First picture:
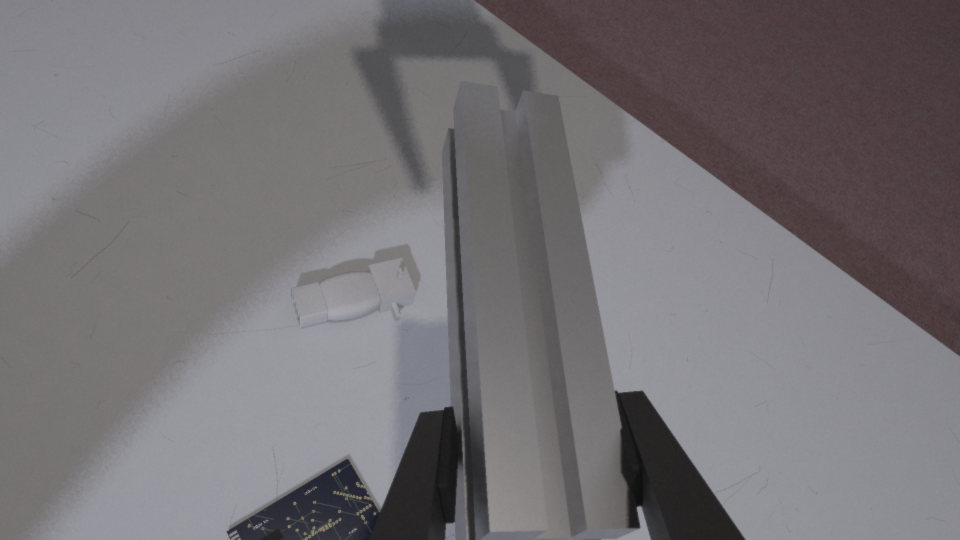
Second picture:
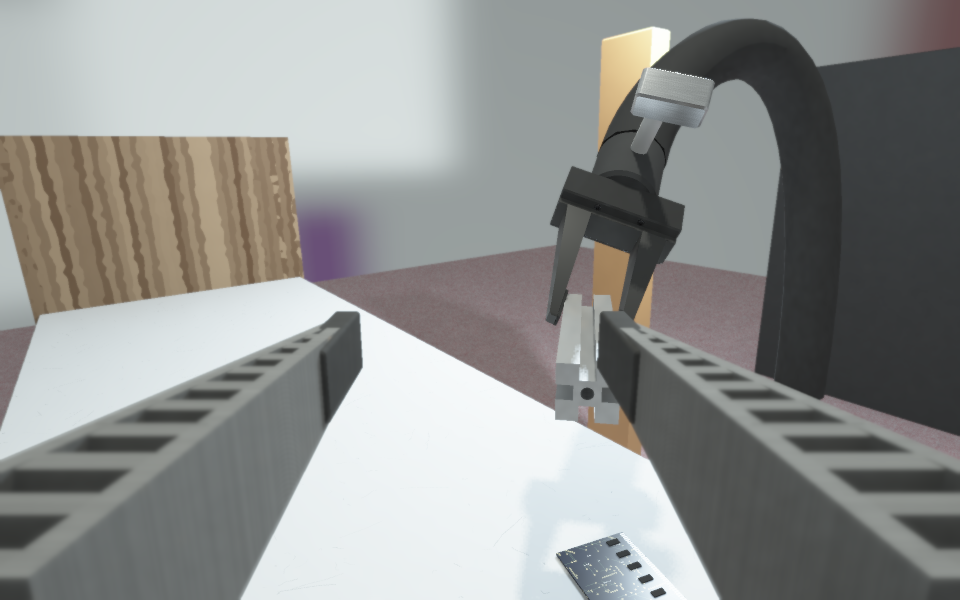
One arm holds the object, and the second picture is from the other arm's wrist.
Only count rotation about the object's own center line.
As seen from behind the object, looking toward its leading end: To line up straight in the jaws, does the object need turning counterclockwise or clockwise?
counterclockwise
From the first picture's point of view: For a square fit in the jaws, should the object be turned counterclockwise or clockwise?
counterclockwise
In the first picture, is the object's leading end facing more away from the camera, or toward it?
away
